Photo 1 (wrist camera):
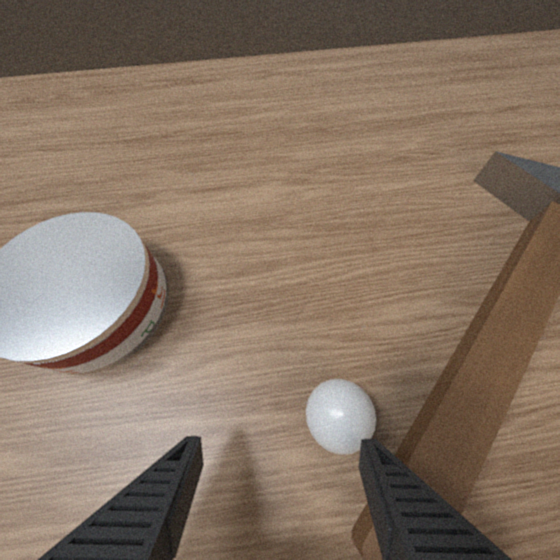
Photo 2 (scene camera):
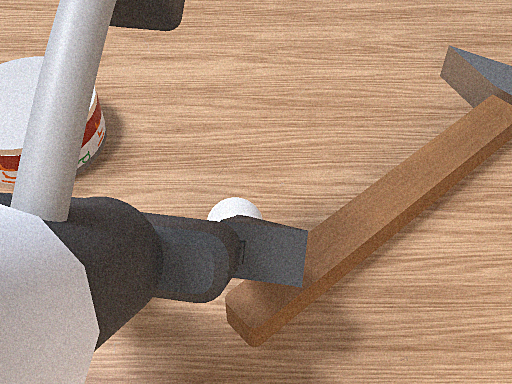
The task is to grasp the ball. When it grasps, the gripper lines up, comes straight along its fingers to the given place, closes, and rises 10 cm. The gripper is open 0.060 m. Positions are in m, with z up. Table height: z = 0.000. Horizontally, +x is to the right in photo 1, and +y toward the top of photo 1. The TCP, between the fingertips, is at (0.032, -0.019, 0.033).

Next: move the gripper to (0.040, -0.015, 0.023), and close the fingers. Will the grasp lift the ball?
No.

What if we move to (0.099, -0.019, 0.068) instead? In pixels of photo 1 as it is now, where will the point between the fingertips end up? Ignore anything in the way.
(524, 458)
